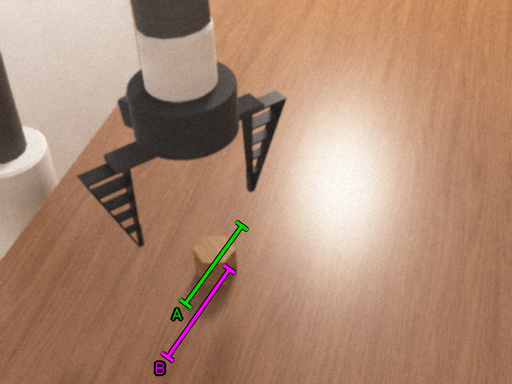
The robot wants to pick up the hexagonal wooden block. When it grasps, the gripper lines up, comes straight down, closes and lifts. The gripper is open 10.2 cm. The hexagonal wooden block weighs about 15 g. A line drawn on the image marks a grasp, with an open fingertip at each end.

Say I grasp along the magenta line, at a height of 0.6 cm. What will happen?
A finger hits the hexagonal wooden block on the way in.
